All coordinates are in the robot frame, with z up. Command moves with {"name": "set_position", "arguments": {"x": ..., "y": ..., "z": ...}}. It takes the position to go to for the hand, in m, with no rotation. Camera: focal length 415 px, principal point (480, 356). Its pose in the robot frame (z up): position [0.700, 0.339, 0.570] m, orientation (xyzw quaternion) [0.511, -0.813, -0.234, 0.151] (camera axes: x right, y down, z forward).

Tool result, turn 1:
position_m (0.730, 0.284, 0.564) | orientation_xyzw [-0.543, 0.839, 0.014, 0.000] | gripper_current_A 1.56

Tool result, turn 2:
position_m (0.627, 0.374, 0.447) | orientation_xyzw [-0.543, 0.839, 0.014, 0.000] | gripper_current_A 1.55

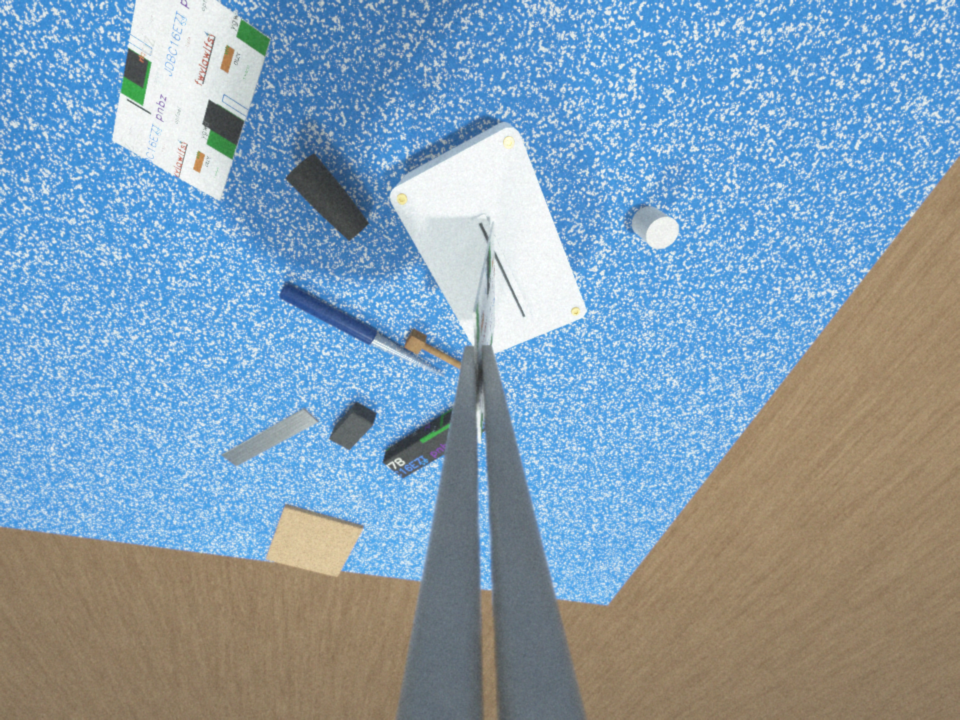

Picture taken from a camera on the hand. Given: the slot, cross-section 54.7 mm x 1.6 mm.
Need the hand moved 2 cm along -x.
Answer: {"name": "set_position", "arguments": {"x": 0.607, "y": 0.374, "z": 0.447}}

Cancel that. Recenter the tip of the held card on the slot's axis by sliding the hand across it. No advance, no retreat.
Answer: {"name": "set_position", "arguments": {"x": 0.625, "y": 0.369, "z": 0.447}}

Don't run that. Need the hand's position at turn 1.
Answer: (0.730, 0.284, 0.564)
